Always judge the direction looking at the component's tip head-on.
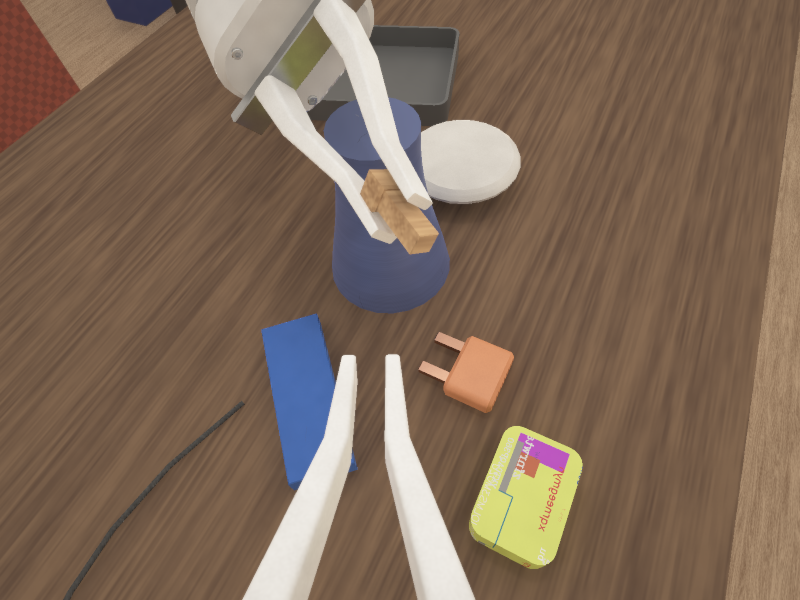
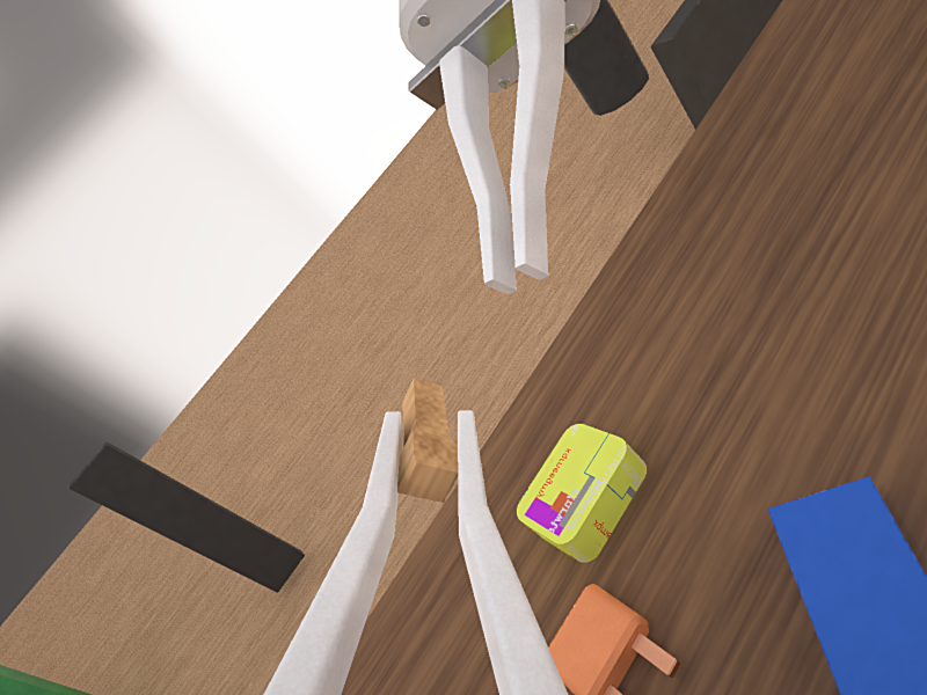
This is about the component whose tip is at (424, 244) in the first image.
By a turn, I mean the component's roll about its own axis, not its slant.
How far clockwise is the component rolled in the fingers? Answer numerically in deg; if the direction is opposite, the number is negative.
-23
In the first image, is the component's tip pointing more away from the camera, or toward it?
Toward
